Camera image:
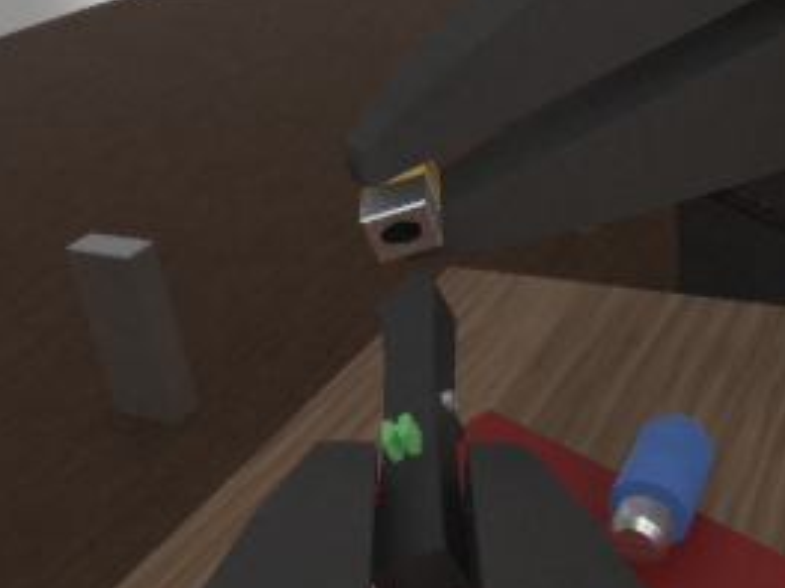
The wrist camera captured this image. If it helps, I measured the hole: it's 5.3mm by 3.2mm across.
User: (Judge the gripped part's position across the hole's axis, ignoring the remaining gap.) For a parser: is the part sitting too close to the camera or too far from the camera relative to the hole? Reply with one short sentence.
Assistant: It is too far from the camera.
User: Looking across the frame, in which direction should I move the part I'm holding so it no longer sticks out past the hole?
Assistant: To the left.
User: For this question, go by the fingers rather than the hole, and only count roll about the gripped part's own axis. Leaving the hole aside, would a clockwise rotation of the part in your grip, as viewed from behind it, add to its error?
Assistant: No
